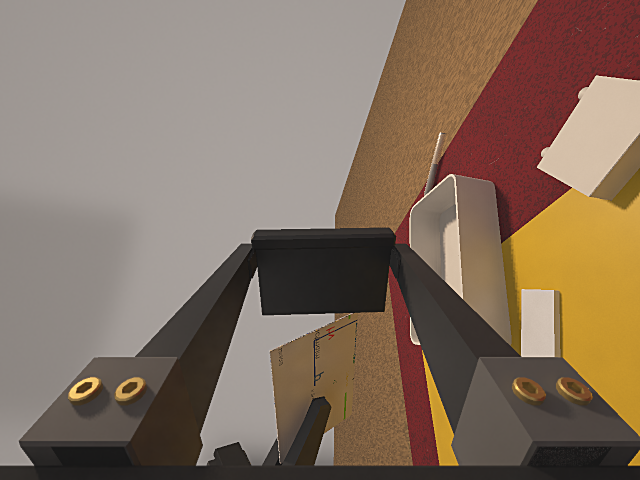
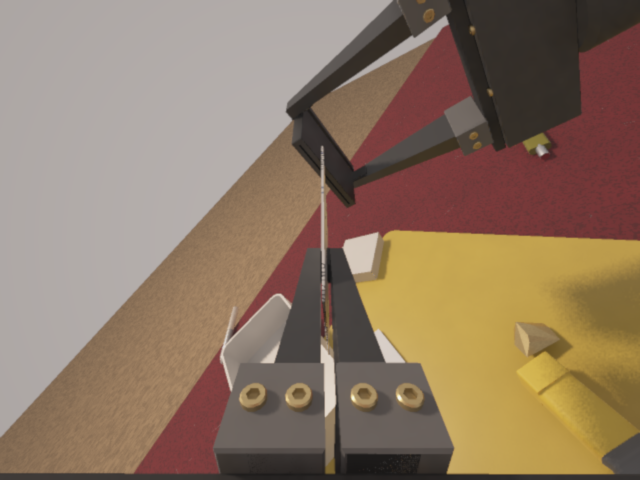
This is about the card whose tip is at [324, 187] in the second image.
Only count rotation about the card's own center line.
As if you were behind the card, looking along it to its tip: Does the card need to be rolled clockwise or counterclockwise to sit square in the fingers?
Clockwise
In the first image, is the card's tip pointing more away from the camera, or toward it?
Toward
